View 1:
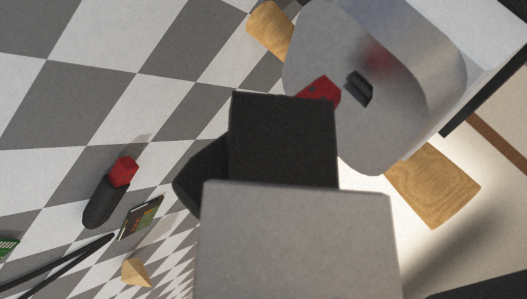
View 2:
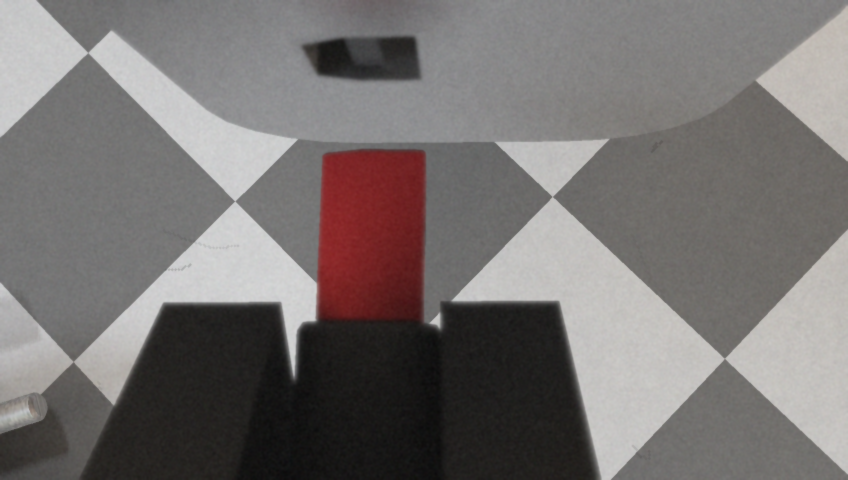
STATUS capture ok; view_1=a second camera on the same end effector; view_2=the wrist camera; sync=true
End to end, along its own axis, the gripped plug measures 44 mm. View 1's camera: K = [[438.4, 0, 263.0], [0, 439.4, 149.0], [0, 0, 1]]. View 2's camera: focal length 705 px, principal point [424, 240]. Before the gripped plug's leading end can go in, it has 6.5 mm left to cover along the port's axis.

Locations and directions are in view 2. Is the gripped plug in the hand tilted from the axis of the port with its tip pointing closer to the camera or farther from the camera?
Farther
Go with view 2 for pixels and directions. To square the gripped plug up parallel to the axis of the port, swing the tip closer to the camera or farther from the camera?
Closer
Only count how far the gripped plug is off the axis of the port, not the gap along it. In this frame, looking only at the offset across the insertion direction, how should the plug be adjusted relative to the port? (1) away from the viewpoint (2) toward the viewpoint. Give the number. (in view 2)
2
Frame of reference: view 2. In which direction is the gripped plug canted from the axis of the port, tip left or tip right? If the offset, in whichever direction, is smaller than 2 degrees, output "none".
none
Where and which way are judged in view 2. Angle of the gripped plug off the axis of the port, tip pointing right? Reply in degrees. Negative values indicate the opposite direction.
1
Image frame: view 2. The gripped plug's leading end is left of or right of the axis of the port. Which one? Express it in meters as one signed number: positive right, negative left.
0.0011
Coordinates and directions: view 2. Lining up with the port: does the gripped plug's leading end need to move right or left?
Left
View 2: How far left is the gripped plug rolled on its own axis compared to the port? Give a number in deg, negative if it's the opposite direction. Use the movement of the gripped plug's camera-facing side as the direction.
-2
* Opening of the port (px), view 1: [359, 87]
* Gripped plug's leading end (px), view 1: [328, 90]
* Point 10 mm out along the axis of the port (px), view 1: [330, 107]
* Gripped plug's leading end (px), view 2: [377, 163]
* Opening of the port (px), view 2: [363, 59]
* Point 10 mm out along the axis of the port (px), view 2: [361, 200]
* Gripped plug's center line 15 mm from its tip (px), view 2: [371, 367]
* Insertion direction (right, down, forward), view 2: [0.00, -0.99, 0.11]
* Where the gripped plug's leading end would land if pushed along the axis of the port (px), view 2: [378, 79]
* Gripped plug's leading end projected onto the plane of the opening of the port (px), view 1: [346, 78]
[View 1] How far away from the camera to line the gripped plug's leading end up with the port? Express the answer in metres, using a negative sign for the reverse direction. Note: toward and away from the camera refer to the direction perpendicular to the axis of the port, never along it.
-0.0018
